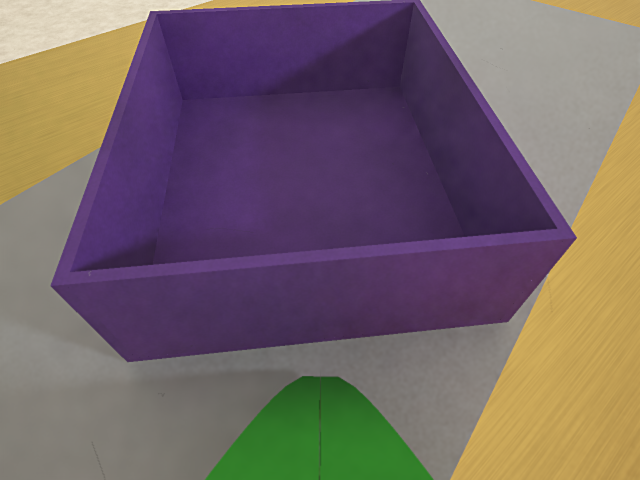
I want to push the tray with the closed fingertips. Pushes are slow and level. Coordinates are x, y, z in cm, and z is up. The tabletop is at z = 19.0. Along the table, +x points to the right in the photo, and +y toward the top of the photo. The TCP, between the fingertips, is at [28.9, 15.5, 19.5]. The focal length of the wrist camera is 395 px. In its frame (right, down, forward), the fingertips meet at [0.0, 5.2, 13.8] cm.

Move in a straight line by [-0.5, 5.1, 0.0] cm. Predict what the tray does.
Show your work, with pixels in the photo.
The push goes from [320, 387] to [308, 266].
In the photo, it goes mostly up.
The center of mass is at [303, 158]. Projected to the push's height, it's at [304, 179].
The push's line passes through the center of mass.
Pushing up, through the center of mass, slides it with almost no turn.
Answer: It slides along with almost no turn.

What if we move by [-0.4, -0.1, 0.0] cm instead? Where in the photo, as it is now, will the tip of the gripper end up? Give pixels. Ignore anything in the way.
[309, 390]

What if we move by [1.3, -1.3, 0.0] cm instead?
[359, 427]

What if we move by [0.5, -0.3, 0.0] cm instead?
[334, 396]

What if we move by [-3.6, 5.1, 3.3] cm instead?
[221, 215]
